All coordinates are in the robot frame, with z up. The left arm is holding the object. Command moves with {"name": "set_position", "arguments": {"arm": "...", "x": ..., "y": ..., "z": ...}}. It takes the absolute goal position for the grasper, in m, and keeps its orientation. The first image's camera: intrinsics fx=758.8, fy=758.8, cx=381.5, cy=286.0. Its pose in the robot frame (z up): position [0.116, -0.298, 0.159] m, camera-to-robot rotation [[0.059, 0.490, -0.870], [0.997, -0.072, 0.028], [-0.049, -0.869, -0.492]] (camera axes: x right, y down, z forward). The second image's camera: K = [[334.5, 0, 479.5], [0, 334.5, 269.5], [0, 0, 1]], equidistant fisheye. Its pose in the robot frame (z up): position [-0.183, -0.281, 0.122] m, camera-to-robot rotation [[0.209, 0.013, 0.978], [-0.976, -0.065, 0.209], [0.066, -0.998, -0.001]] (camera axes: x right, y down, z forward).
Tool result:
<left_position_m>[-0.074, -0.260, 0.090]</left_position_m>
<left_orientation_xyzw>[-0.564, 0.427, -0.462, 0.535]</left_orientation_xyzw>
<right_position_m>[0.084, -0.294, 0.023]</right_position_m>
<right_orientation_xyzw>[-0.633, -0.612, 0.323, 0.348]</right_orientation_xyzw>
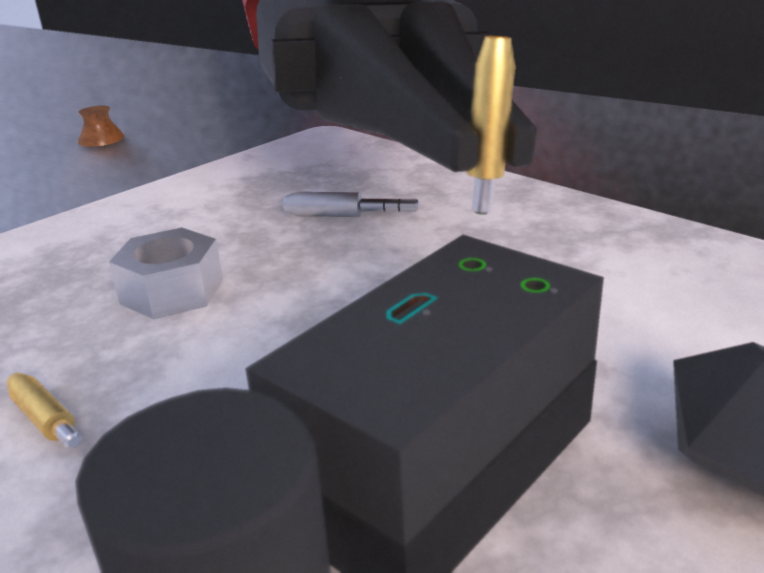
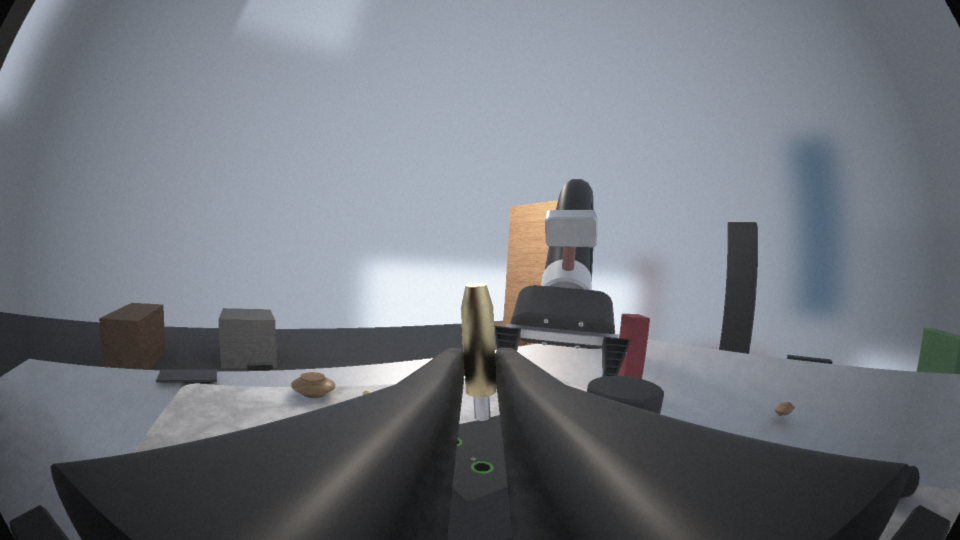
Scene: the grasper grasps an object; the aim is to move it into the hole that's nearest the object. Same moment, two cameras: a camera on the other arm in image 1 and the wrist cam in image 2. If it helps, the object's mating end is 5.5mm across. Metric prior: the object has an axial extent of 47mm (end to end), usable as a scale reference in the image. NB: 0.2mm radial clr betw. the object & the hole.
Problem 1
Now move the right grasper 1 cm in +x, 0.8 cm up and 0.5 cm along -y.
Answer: {"name": "set_position", "arguments": {"arm": "right", "x": 0.094, "y": -0.299, "z": 0.031}}

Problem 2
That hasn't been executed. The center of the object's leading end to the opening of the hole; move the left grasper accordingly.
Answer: {"name": "set_position", "arguments": {"arm": "left", "x": -0.077, "y": -0.262, "z": 0.072}}
